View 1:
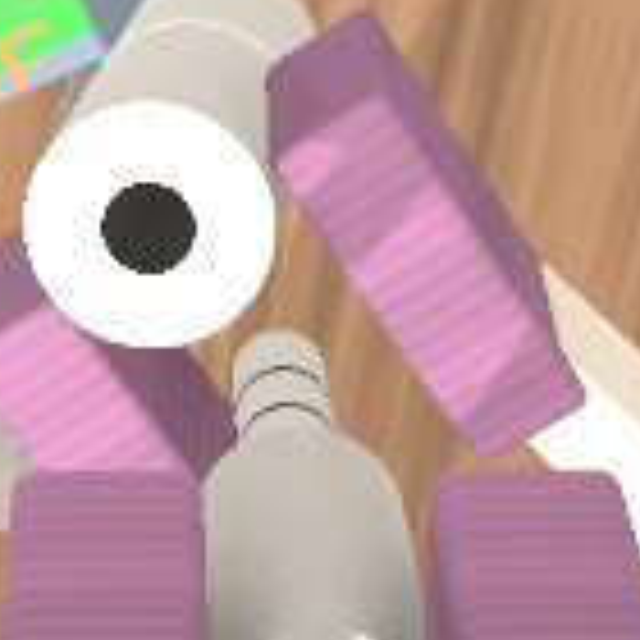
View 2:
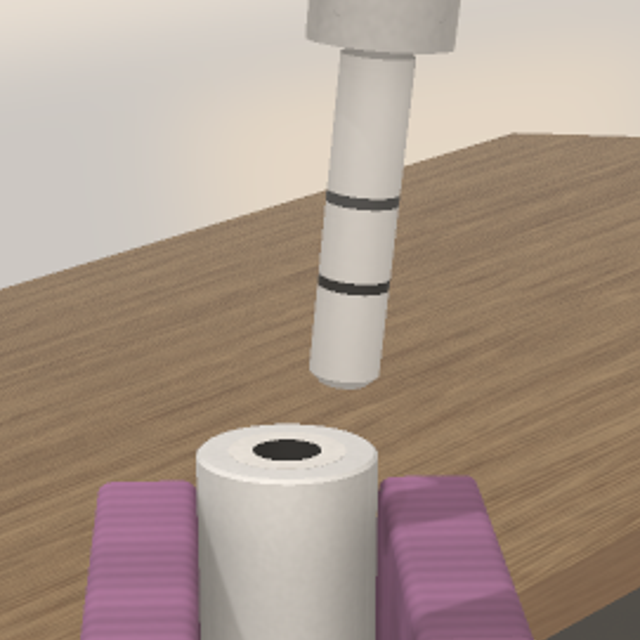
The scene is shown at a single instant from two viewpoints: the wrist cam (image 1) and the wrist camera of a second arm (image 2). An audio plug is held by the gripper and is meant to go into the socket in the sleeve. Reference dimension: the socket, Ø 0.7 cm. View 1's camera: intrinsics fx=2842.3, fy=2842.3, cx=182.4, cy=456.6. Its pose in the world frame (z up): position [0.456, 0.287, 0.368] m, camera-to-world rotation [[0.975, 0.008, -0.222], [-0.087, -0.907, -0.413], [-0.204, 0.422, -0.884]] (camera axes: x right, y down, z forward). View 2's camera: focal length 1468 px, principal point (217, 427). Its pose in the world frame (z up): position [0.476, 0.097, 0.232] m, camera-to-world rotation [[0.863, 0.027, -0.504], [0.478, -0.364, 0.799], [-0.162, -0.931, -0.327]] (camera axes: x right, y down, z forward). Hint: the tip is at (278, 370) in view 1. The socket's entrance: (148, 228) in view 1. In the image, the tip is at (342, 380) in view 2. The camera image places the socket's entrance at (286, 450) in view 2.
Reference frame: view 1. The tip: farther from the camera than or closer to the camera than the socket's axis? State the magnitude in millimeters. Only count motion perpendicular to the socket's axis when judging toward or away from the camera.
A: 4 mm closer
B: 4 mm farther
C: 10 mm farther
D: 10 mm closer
B
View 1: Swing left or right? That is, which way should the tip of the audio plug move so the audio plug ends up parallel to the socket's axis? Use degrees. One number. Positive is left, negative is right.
-6
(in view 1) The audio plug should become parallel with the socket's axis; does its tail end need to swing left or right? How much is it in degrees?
left, 6°
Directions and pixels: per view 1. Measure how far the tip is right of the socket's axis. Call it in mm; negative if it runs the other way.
+12
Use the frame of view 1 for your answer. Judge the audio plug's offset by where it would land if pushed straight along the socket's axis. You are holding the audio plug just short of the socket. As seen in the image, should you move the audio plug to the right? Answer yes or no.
No
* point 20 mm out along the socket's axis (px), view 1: (114, 305)
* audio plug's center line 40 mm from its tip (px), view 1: (306, 589)
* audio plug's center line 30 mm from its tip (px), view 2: (379, 43)
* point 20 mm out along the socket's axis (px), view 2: (286, 253)
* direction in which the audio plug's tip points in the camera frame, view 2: [-0.07, 0.93, 0.36]
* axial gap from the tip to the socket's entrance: 10 mm
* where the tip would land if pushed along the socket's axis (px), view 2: (341, 488)
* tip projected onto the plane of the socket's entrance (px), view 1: (288, 326)
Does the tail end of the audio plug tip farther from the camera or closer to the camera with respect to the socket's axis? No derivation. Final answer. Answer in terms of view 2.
closer
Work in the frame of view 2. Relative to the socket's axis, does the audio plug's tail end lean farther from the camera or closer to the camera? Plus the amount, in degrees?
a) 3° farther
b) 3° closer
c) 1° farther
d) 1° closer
b
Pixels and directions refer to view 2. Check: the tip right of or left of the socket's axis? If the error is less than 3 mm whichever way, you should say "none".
right
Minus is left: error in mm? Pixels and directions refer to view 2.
5 mm
